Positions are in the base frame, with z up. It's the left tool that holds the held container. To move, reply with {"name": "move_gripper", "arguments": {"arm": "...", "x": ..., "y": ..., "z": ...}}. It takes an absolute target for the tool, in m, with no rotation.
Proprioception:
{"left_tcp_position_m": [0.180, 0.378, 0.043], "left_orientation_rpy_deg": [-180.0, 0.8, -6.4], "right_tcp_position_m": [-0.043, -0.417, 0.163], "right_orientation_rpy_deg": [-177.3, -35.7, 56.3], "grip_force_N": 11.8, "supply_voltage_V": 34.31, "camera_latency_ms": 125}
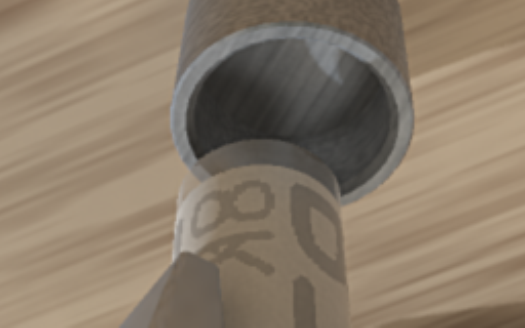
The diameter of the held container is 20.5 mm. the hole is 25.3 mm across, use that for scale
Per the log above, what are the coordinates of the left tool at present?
[0.180, 0.378, 0.043]
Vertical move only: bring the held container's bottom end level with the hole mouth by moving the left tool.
{"name": "move_gripper", "arguments": {"arm": "left", "x": 0.180, "y": 0.378, "z": 0.041}}
